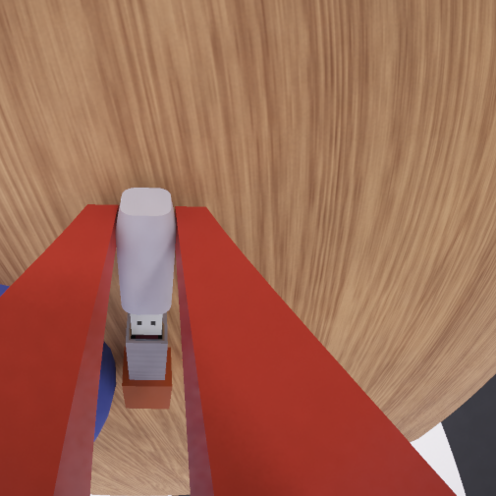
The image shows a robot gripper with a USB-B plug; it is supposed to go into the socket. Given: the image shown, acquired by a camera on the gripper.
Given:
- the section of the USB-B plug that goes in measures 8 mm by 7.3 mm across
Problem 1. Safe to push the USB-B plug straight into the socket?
Yes. It's lined up and straight, so push it straight in.

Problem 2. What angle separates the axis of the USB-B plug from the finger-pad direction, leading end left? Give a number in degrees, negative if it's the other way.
0

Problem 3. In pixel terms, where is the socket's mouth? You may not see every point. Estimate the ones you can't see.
[146, 327]

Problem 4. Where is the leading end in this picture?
[146, 324]

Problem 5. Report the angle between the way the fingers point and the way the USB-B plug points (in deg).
83

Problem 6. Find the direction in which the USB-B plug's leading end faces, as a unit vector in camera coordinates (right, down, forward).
[-0.04, 0.81, 0.59]

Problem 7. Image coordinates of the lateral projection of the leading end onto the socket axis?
[146, 323]

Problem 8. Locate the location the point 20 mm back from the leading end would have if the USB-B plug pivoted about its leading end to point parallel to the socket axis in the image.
[146, 275]

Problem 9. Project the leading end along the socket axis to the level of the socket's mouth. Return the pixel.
[146, 327]

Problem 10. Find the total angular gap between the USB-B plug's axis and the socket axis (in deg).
0
